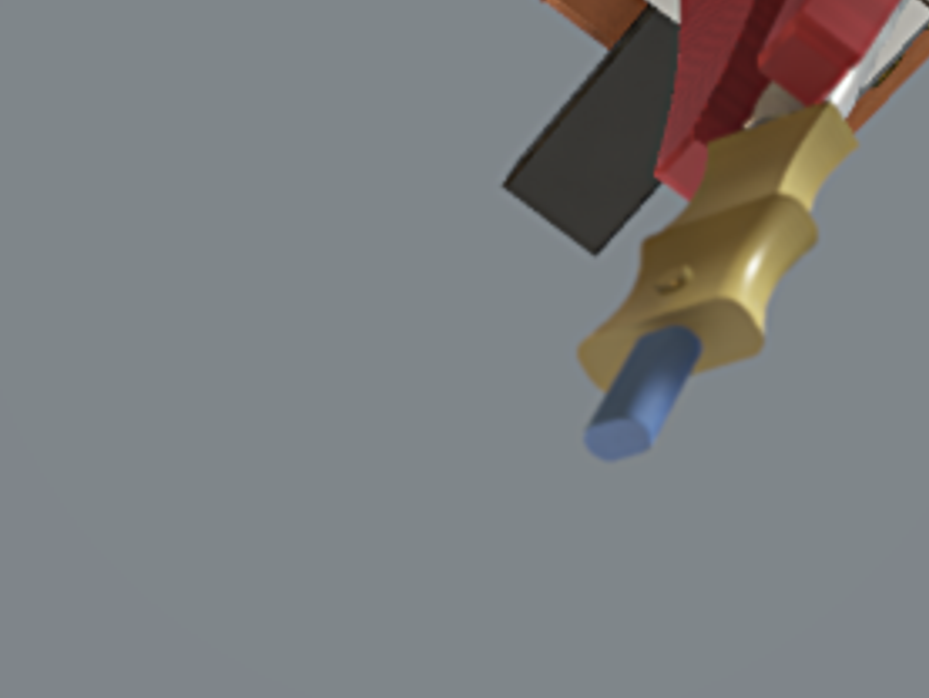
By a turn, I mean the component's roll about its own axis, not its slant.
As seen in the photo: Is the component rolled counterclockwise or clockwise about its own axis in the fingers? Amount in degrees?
24 deg clockwise
